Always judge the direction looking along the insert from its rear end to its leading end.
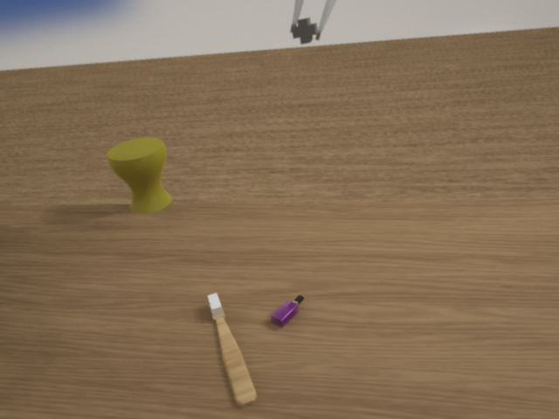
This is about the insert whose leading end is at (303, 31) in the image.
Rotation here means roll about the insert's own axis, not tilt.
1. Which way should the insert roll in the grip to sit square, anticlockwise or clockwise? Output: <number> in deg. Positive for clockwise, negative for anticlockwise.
-25.2
